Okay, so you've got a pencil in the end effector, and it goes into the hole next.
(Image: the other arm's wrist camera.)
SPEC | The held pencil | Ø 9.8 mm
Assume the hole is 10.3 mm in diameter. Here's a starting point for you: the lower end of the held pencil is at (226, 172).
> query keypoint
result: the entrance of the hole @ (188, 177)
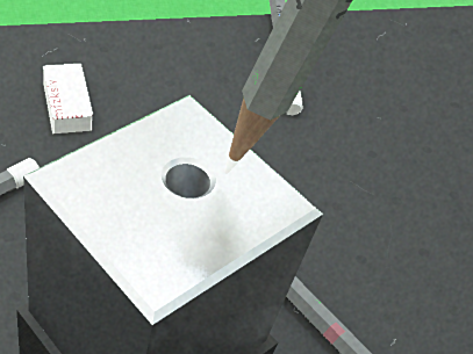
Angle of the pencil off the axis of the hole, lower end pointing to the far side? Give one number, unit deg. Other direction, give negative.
2

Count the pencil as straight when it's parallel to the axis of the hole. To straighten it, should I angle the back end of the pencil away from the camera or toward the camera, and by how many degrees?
Away from the camera, 2 degrees

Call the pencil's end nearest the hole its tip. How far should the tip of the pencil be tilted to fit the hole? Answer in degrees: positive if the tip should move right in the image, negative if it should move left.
+9°

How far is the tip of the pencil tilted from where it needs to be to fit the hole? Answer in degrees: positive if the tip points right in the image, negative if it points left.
-9°

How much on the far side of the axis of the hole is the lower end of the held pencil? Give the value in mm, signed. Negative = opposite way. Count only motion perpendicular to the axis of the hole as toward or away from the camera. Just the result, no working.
-0.2

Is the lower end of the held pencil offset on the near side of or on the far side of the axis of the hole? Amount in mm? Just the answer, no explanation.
0.2 mm to the near side
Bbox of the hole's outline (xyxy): [165, 160, 211, 194]
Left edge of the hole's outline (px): (166, 172)
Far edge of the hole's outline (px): (192, 161)
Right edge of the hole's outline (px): (210, 182)
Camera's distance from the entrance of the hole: 16.9 cm
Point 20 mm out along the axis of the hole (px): (202, 113)
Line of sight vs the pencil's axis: 42 deg
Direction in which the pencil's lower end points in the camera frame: [-0.22, 0.58, 0.79]
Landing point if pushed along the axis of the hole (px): (222, 186)
